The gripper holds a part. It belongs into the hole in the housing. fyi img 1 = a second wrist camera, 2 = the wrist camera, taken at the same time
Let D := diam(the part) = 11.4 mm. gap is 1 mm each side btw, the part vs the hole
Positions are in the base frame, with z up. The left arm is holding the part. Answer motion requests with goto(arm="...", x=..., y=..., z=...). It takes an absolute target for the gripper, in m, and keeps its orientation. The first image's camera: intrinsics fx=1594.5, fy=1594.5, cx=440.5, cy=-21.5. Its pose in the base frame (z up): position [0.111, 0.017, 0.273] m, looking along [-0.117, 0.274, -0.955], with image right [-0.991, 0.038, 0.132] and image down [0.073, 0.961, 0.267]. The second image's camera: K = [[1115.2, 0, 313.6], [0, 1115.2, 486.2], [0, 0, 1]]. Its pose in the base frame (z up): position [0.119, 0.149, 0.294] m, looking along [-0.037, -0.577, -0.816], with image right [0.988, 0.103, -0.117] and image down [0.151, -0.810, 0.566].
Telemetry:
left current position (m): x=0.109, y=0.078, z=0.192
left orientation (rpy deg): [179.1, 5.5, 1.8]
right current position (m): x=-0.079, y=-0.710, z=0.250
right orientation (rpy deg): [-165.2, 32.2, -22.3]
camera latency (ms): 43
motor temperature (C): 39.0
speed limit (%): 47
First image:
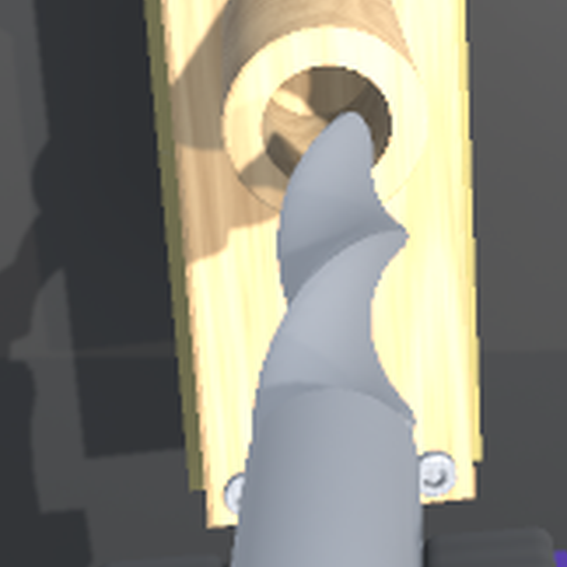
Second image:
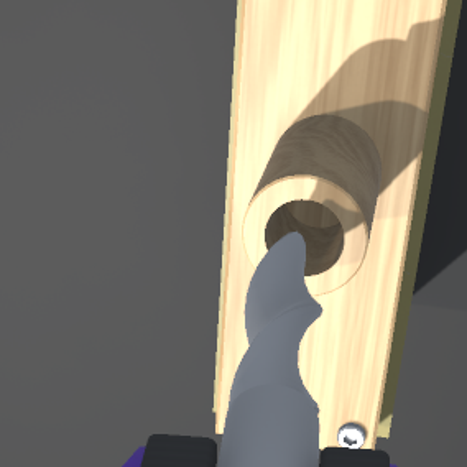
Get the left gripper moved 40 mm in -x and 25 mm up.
goto(arm="left", x=0.069, y=0.078, z=0.217)
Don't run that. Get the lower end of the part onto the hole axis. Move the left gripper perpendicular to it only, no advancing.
goto(arm="left", x=0.110, y=0.078, z=0.192)
